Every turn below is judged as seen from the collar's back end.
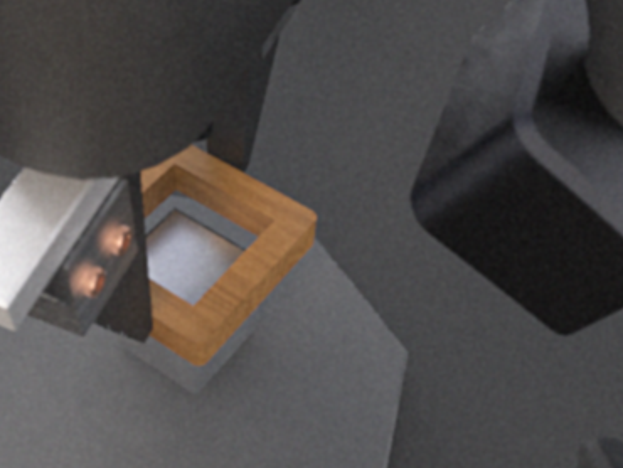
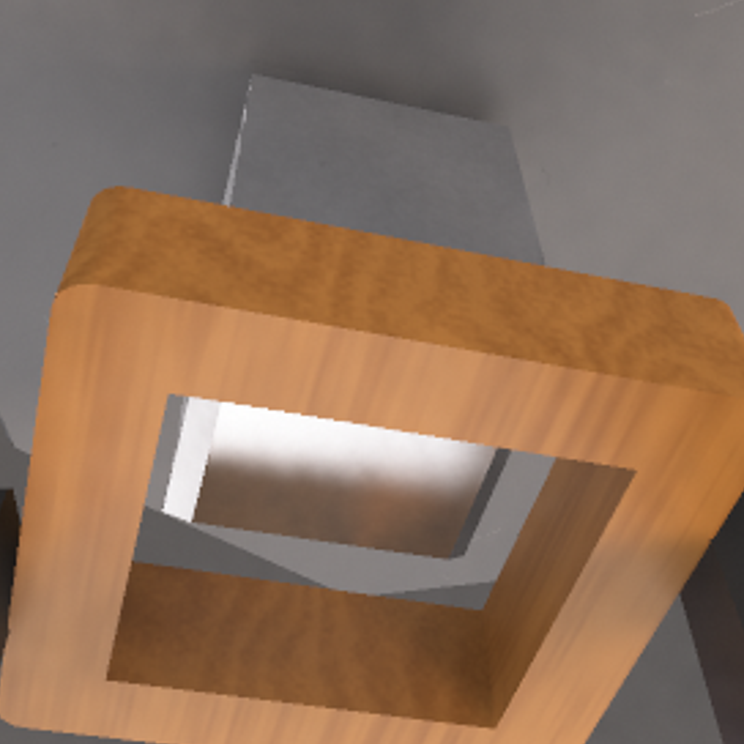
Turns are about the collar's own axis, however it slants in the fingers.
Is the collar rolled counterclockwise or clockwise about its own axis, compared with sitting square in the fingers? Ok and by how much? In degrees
Clockwise, 14°
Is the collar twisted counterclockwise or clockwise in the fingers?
Clockwise
